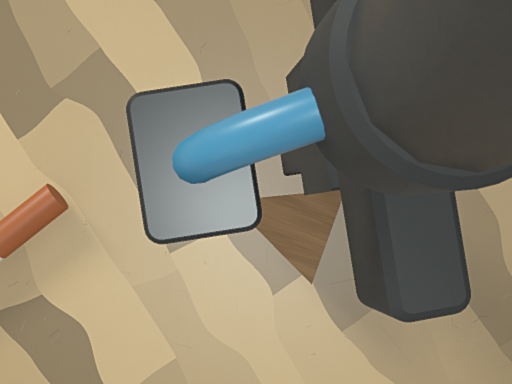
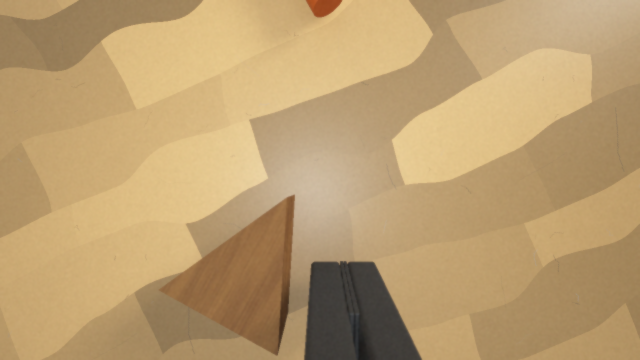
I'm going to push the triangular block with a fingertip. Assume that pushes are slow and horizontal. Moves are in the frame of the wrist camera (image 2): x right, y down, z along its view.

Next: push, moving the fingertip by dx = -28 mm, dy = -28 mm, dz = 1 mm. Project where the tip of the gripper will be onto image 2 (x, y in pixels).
[278, 216]

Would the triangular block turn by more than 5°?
Yes
